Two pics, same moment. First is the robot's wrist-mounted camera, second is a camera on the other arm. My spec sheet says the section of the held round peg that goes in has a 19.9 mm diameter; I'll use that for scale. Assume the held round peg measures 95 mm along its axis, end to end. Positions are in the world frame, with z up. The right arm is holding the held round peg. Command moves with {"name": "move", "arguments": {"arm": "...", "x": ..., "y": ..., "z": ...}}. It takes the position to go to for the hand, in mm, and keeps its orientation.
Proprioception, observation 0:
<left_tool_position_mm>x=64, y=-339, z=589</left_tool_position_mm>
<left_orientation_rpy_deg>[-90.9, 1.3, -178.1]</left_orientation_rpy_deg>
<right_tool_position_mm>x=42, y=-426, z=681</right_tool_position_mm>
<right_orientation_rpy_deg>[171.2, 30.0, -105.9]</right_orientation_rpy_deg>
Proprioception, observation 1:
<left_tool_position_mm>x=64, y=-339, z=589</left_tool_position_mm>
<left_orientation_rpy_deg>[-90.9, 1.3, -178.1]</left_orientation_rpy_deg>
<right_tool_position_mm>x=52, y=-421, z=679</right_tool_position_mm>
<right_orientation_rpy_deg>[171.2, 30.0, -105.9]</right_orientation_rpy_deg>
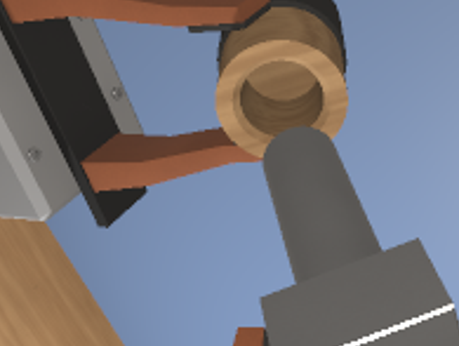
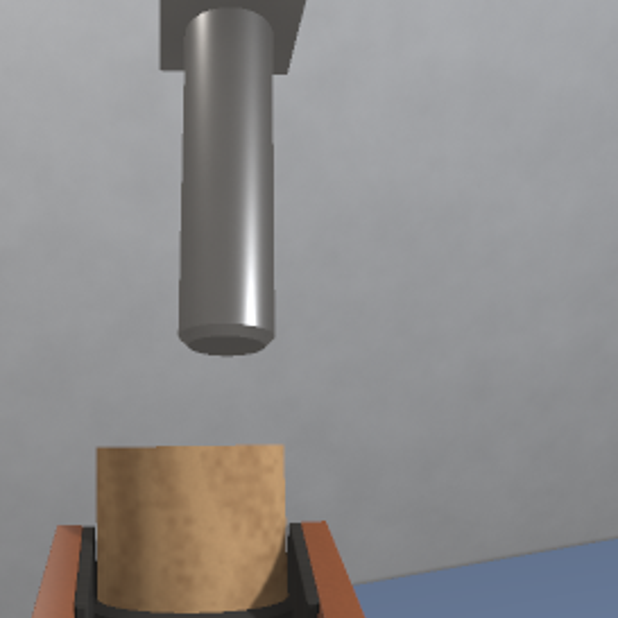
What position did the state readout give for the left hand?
x=64, y=-339, z=589
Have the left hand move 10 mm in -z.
{"name": "move", "arguments": {"arm": "left", "x": 64, "y": -339, "z": 579}}
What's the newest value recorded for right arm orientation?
[171.2, 30.0, -105.9]
